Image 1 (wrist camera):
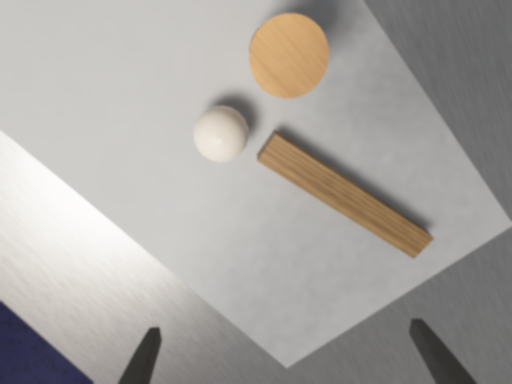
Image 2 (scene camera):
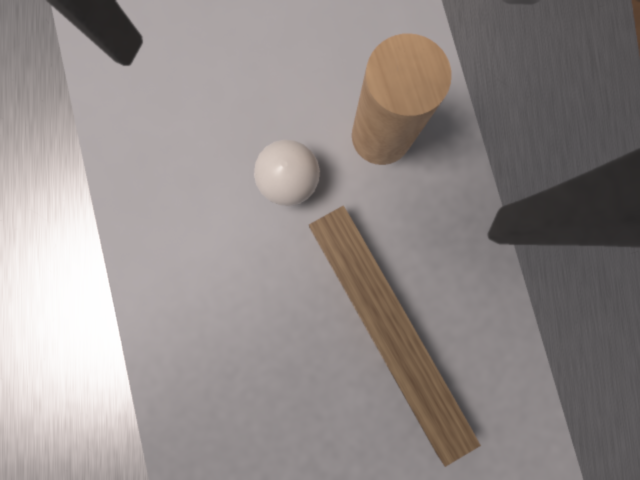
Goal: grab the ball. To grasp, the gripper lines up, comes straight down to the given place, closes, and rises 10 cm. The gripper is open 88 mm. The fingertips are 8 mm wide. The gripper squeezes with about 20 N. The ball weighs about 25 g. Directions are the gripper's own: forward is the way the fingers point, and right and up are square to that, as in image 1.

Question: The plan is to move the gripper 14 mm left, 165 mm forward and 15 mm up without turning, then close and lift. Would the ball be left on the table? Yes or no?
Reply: Yes

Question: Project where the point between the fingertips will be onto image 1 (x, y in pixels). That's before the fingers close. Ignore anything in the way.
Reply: (246, 151)

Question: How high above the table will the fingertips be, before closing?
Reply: 35 mm
